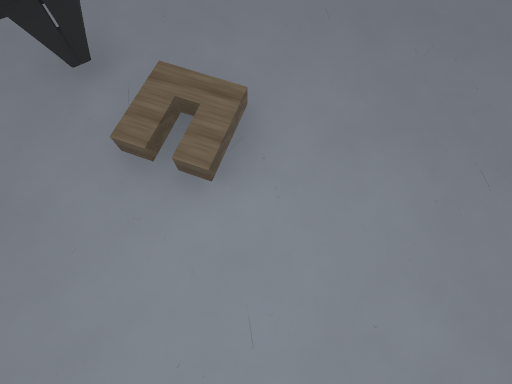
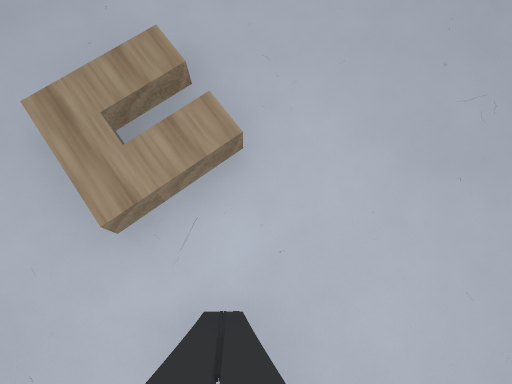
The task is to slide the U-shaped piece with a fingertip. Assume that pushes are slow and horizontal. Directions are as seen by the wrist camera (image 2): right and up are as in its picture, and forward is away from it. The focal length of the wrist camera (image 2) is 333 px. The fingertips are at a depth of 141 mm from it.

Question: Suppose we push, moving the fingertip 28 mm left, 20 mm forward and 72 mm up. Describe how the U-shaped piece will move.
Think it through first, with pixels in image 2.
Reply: The push goes from (223, 314) to (169, 149).
In image 2, it goes mostly up.
The center of mass is at (132, 129). Projected to the push's height, it's at (129, 125).
The push's line passes right of the center of mass.
Pushing up, right of the center of mass, turns it counterclockwise.
Answer: It slides, and turns counterclockwise by about 5° (seen from above).
